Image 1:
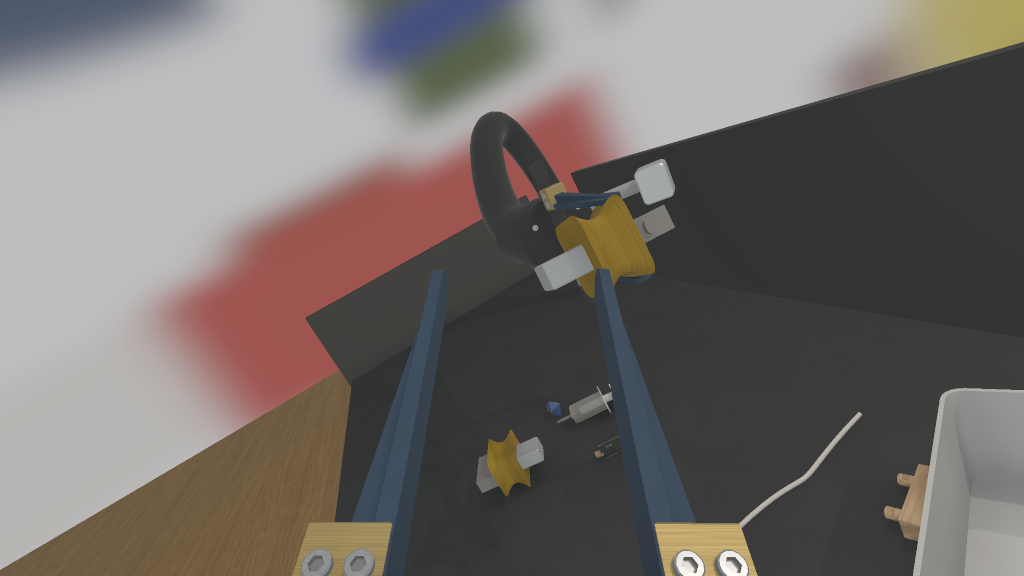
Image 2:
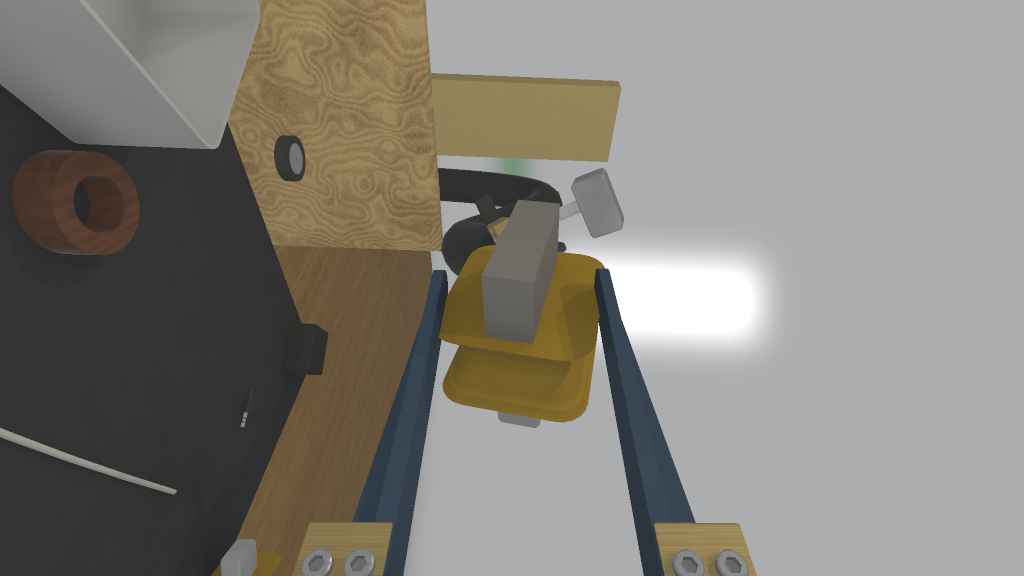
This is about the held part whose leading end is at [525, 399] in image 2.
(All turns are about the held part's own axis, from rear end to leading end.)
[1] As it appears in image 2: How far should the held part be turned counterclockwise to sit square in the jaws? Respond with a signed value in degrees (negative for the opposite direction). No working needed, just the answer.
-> 12.7

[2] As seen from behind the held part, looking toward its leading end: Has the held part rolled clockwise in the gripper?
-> yes
